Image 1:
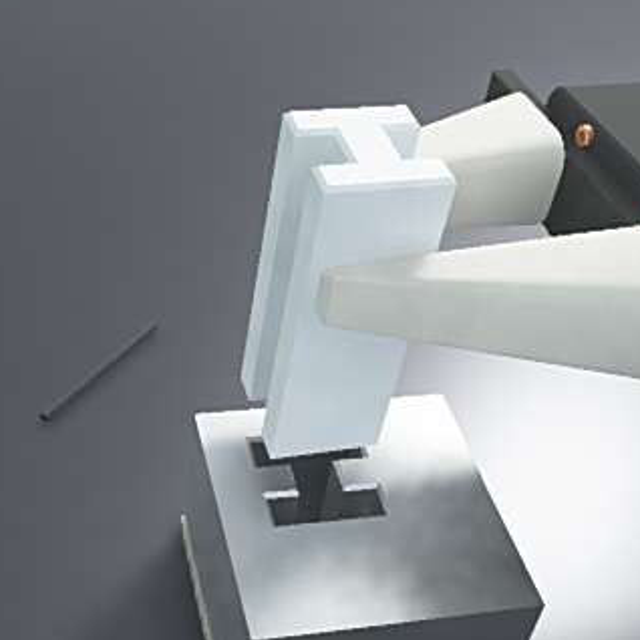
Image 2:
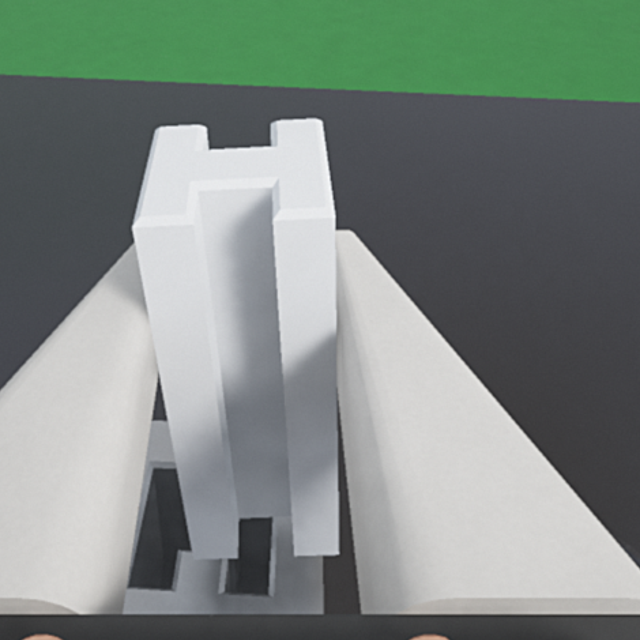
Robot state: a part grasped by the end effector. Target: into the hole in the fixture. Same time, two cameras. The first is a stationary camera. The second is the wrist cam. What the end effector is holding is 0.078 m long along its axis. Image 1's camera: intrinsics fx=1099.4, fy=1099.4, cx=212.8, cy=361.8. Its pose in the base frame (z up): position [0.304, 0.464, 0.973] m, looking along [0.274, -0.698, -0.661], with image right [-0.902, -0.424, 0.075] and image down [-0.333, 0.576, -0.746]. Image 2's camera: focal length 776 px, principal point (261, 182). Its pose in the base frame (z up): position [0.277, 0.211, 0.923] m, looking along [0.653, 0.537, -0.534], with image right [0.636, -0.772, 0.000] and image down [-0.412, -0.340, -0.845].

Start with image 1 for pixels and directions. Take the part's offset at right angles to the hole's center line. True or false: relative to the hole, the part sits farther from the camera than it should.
True

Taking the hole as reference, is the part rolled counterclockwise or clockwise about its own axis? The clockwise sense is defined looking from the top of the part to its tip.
counterclockwise

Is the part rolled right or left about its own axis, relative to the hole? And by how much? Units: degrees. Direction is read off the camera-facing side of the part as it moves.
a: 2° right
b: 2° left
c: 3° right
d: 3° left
c

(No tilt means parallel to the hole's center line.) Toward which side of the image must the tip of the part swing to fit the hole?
Right

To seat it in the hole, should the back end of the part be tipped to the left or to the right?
left

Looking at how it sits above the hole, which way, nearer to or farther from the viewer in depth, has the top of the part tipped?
Toward the viewer

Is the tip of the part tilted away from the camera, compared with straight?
Yes
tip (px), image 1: (307, 413)
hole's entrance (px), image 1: (317, 474)
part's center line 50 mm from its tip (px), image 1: (343, 255)
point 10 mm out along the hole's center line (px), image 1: (322, 446)
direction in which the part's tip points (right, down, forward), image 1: [-0.09, 0.71, 0.70]
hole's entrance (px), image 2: (206, 523)
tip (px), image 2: (265, 496)
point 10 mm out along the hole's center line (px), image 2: (204, 493)
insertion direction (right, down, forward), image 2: [0.00, 0.85, 0.53]
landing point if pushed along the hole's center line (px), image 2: (265, 524)
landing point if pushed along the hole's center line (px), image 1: (302, 439)

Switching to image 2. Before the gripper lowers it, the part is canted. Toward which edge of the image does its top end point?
Left

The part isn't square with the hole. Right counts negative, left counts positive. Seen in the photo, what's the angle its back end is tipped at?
3°
